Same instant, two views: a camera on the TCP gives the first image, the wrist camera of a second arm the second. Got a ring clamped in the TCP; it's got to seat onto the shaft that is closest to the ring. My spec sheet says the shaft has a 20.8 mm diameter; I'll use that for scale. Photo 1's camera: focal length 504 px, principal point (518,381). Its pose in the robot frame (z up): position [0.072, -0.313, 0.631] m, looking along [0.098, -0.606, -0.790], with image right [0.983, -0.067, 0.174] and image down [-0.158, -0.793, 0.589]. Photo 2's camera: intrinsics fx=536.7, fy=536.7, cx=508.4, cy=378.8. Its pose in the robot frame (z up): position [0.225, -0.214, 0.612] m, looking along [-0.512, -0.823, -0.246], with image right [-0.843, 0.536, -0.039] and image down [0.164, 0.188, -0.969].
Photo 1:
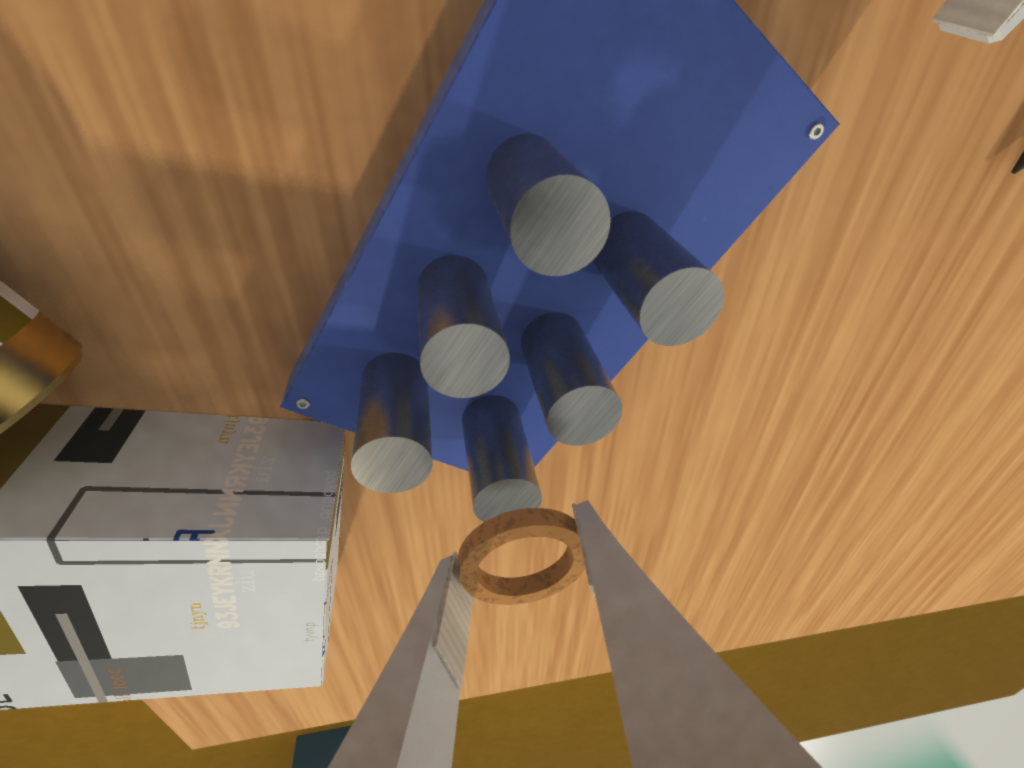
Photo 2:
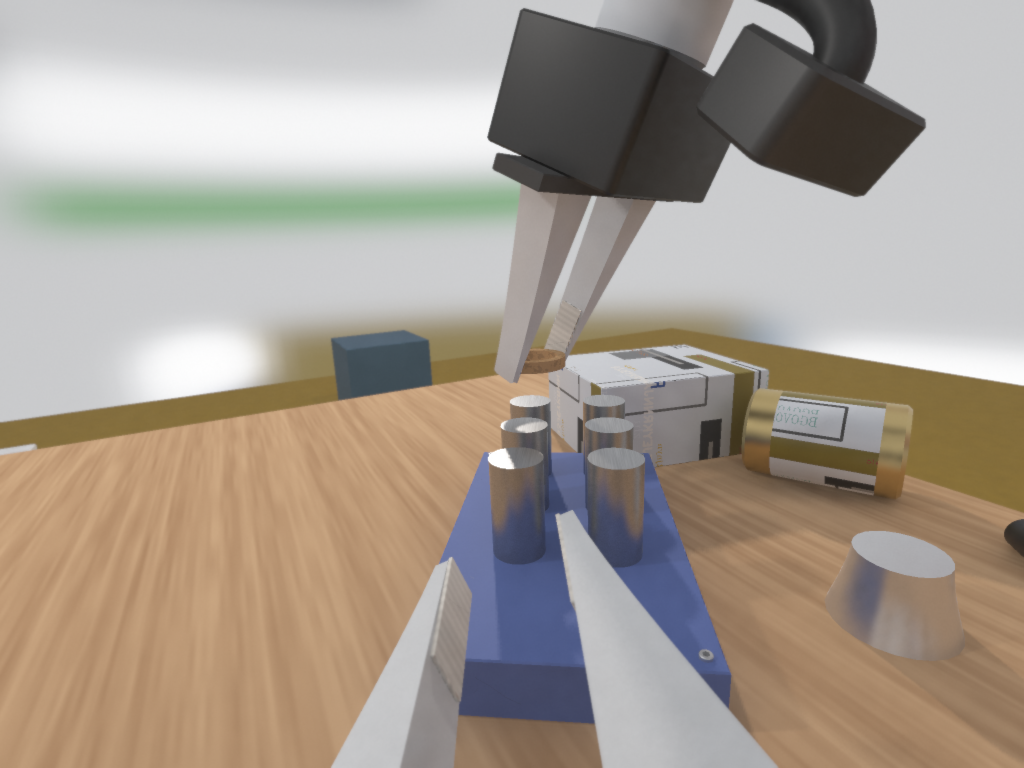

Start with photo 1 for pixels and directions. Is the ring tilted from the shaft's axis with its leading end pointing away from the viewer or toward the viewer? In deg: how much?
0°
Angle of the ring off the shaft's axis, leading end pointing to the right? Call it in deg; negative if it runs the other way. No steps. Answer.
0
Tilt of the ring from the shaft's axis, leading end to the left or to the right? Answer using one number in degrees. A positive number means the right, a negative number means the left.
0
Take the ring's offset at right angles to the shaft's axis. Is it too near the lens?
Yes
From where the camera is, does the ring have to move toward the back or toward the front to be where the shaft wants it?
back
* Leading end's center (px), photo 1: (521,549)
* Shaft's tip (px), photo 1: (507,503)
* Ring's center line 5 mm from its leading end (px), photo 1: (525,566)
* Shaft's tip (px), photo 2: (530,400)
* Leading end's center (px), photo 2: (531,366)
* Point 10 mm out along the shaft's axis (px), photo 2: (529,381)
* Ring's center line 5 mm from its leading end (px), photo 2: (531,356)
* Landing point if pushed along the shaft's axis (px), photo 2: (532,402)
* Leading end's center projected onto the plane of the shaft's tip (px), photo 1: (510,494)
